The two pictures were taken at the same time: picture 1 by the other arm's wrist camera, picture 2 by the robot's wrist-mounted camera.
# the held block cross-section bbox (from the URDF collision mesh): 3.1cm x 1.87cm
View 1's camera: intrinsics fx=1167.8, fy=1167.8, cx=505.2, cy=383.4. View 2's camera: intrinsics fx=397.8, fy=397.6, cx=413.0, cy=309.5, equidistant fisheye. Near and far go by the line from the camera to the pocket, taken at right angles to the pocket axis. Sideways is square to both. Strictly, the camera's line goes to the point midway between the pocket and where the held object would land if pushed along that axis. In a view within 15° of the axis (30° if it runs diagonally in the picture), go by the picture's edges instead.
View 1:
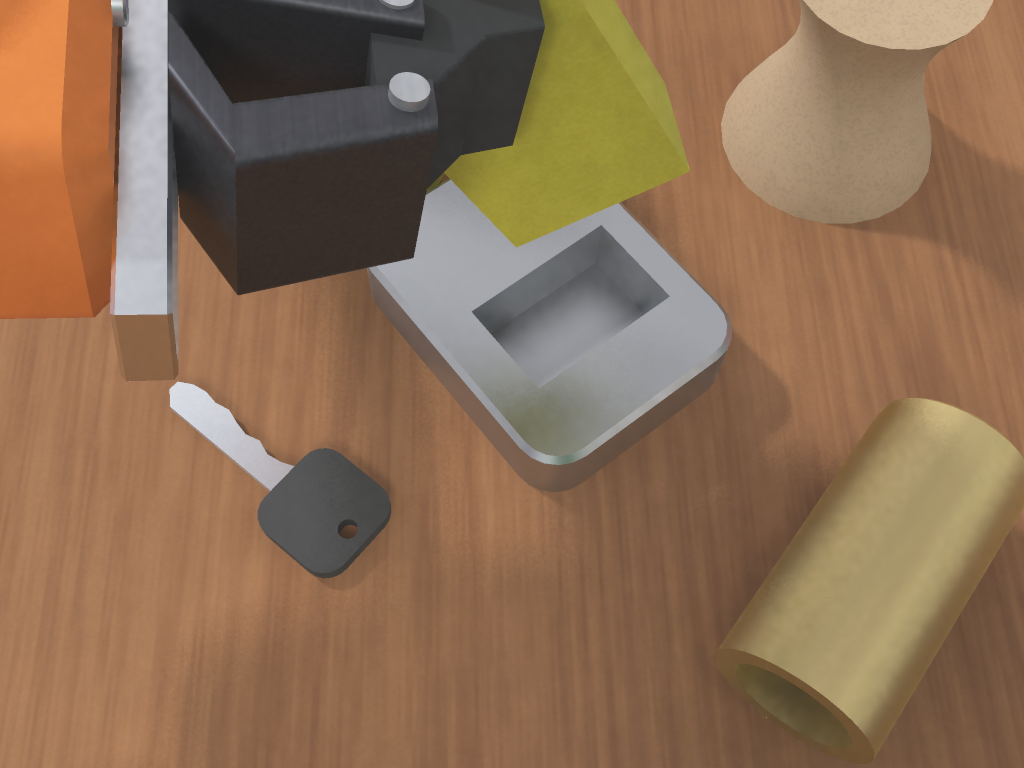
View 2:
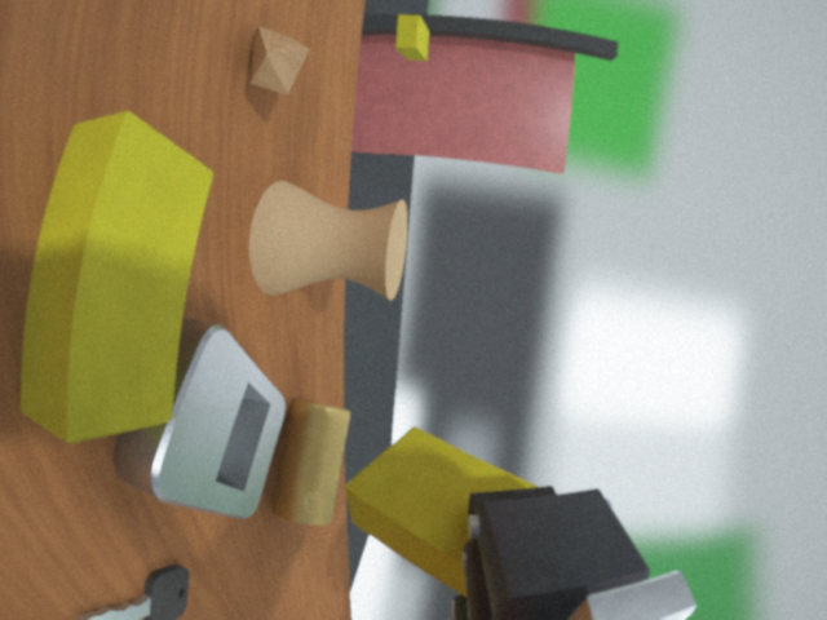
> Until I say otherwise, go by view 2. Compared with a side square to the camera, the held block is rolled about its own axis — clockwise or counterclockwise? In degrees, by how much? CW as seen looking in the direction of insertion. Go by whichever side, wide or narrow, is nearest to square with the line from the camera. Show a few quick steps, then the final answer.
Across its leading end, its midline runs from [348, 502] to [410, 446]
Square to the camera, that would run from [355, 512] to [406, 434]
So it's rolled about 30° clockwise
So: clockwise, 30°
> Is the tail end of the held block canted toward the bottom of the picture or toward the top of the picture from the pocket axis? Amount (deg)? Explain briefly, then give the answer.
Leading end at [381, 473]
20 mm back along its center line: [434, 505]
If it were straight, that would be at [446, 484]
The difference has a component of 21.9 px toward the bottom of the picture
At about 3.3 px/mm, that's 21.9 / 3.3 = 6.6 mm
Its tail end leans asin(6.6 / 20) = 19° that way, so its leading end points toward the top of the picture
So: down, 19°
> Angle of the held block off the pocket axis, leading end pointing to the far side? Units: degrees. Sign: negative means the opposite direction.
21
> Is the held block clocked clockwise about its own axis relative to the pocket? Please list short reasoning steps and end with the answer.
Across its leading end, its midline runs from [348, 502] to [410, 446]
Matched to the pocket, that would run from [355, 511] to [407, 434]
So it's rolled about 29° clockwise
So: yes
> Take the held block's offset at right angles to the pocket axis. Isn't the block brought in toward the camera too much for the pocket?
No
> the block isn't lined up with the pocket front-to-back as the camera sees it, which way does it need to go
forward, toward the camera
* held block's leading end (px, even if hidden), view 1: [592, 168]
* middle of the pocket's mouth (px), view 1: [571, 303]
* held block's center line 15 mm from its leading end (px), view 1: [553, 117]
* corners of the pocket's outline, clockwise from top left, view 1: [471, 311], [601, 224], [670, 296], [538, 388]
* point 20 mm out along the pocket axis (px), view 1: [577, 250]
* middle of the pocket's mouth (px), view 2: [245, 439]
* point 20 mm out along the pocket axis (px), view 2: [299, 454]
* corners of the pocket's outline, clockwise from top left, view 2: [248, 381], [271, 404], [244, 491], [215, 481]
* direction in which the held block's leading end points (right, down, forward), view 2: [-0.79, -0.28, 0.55]
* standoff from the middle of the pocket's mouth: 46.7 mm
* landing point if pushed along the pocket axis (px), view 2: [246, 440]
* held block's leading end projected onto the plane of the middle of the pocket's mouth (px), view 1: [575, 308]
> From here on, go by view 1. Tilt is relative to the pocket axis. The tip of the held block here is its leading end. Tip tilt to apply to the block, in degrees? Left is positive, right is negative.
+28°
